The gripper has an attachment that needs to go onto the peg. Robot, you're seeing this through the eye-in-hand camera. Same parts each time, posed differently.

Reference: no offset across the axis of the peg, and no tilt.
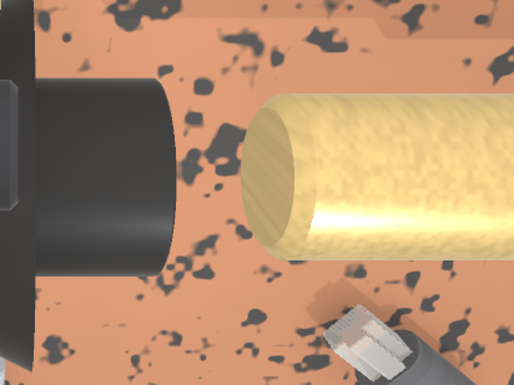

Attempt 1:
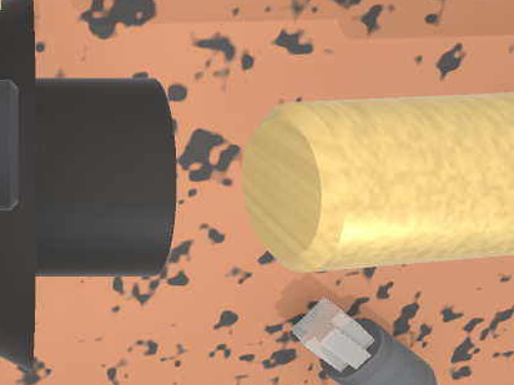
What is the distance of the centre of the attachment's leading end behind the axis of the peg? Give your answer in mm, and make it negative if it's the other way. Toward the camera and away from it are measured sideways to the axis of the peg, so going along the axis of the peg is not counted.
5

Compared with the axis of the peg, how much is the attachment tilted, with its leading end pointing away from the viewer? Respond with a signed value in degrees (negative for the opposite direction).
-8
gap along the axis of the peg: 17 mm

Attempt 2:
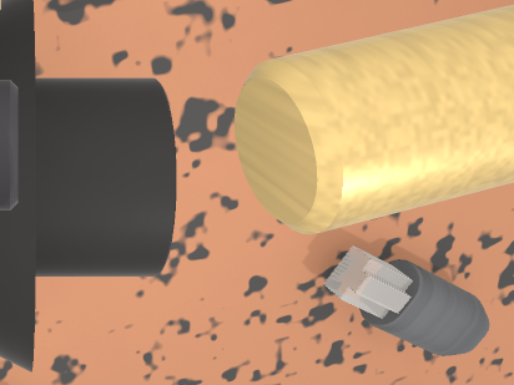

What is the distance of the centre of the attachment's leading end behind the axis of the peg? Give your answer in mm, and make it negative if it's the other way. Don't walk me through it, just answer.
9

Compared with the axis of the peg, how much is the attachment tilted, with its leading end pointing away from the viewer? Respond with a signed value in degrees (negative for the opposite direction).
-5
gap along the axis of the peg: 14 mm

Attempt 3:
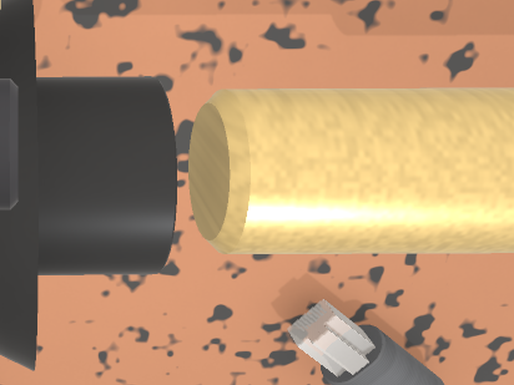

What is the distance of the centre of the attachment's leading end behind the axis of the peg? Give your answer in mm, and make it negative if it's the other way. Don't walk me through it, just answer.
-1

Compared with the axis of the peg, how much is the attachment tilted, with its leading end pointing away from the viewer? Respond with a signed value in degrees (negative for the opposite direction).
0
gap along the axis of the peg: 8 mm

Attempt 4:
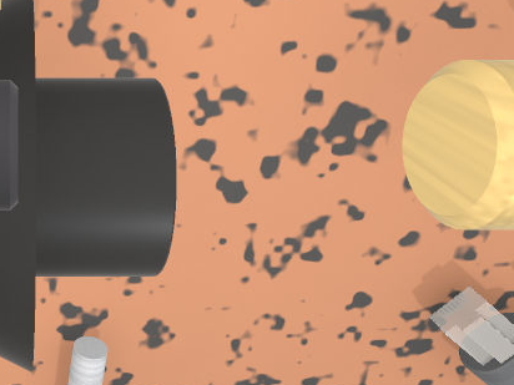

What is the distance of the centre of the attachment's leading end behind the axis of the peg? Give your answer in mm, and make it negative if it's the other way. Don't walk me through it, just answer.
2

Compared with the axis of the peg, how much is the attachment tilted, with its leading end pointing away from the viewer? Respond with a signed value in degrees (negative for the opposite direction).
0
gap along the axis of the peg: 41 mm

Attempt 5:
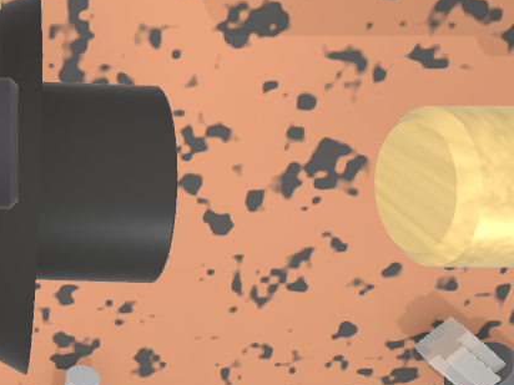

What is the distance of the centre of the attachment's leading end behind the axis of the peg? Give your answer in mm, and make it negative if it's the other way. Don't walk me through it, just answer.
-3

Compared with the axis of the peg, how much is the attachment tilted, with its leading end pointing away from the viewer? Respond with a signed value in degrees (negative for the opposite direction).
1
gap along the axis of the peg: 40 mm

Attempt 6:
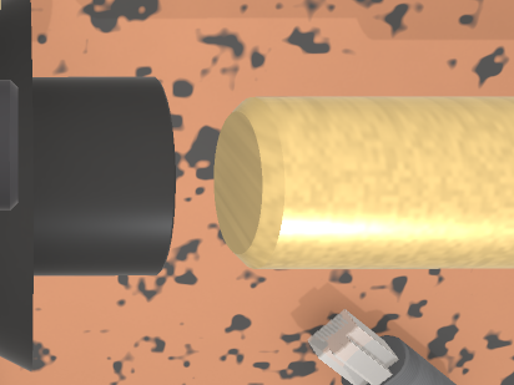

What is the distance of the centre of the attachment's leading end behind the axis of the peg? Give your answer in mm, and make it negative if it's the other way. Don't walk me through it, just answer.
2

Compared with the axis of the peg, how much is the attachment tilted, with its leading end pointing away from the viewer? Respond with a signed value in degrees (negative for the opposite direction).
0
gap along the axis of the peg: 11 mm

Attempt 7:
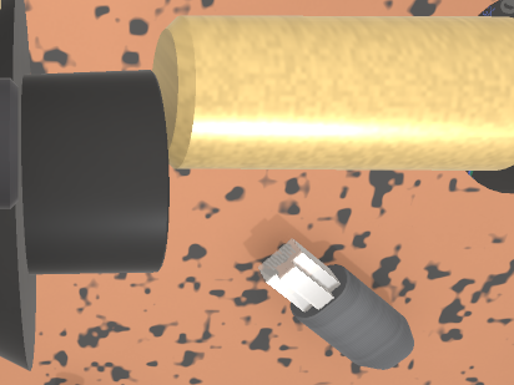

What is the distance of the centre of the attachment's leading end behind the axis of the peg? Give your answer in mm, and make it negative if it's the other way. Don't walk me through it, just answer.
-11

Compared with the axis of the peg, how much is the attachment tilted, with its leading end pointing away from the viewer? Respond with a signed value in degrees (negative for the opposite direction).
-3
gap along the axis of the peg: 4 mm
